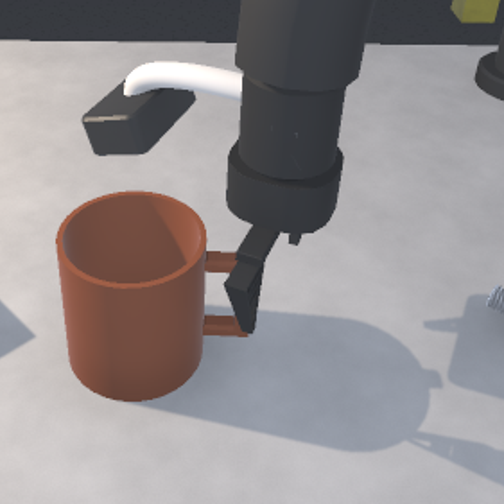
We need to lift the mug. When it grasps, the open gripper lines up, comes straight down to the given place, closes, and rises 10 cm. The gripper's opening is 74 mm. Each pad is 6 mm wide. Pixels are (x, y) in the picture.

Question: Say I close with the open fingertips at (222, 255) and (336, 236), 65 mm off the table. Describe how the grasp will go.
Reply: A finger hits the mug on the way in.
